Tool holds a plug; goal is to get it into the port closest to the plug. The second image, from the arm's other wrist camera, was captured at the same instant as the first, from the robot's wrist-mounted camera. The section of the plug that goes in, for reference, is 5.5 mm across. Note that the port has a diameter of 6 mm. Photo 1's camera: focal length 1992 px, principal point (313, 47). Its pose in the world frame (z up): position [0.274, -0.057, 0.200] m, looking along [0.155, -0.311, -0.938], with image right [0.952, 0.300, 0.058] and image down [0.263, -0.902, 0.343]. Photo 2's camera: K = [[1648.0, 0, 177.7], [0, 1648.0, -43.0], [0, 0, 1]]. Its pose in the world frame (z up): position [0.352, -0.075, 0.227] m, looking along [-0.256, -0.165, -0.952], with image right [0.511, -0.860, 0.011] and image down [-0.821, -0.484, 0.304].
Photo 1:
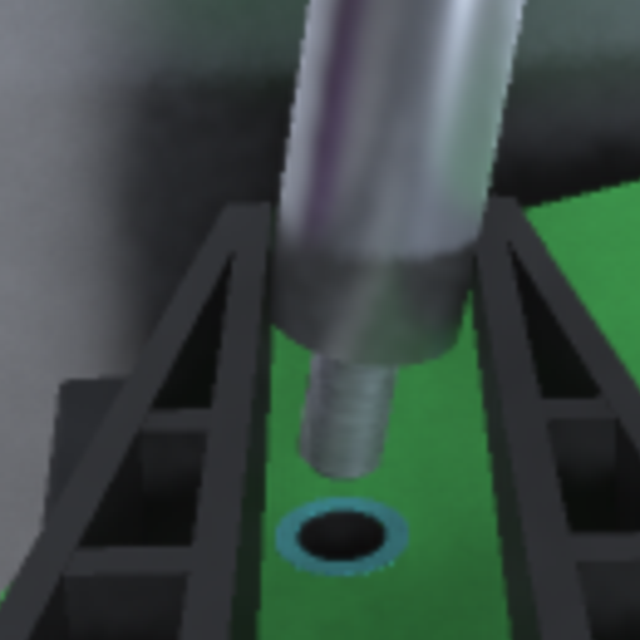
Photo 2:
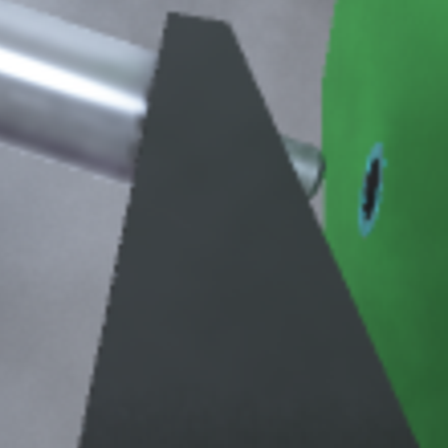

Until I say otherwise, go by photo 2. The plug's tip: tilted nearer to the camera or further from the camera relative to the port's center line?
Further
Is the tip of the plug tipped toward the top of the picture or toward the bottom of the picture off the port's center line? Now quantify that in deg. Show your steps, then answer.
Tip at (316, 178)
20 mm back along its center line: (113, 110)
If it were straight, that would be at (103, 141)
The difference has a component of 32.8 px toward the top of the picture
At about 11.05 px/mm, that's 32.8 / 11.05 = 3.0 mm
Its back end leans asin(3.0 / 20) = 9° that way, so its tip points toward the bottom of the picture
=> Down, 9°
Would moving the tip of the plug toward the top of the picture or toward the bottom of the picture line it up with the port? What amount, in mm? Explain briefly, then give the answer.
Tip at (316, 178), port at (371, 189)
Gap along the axis ≈ 5.1 mm
Pushed straight in, it lands at (370, 187)
Its miss has a component of 1.9 px toward the top of the picture
Scale that way ≈ 10.9 px/mm
Offset = 1.9 / 10.9 = 0.2 mm
=> Down, 0.2 mm
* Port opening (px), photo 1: (342, 535)
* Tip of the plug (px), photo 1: (337, 463)
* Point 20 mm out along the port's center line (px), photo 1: (330, 259)
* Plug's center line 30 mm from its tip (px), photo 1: (410, 34)
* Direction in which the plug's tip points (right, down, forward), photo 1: [-0.14, 0.92, 0.36]
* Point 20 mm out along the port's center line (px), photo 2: (158, 153)
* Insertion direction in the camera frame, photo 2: [0.98, 0.18, 0.07]
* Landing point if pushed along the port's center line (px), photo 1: (340, 530)
